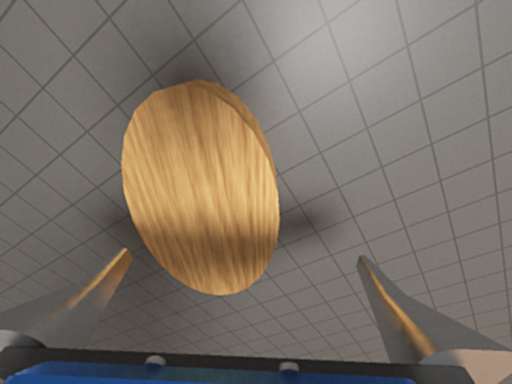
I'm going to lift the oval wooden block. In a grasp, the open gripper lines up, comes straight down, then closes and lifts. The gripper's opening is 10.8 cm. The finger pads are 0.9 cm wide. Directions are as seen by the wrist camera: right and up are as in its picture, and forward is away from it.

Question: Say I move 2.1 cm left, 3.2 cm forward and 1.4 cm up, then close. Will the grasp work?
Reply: Yes.

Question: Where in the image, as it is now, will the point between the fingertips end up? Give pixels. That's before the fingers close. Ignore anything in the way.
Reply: (211, 218)

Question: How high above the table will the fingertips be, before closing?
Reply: 2.3 cm

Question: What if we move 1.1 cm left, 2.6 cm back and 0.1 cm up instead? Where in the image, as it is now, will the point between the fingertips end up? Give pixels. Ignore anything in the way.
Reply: (206, 276)

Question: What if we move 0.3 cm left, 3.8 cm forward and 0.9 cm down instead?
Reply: (240, 253)

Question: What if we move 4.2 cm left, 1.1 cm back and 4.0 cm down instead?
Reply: (141, 359)

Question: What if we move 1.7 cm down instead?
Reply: (241, 293)
